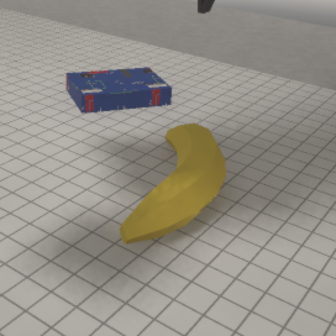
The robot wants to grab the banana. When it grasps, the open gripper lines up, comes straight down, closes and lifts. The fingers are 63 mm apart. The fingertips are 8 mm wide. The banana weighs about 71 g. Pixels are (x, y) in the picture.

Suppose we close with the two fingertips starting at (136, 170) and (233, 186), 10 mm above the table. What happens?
It's held firmly, and lifts cleanly.
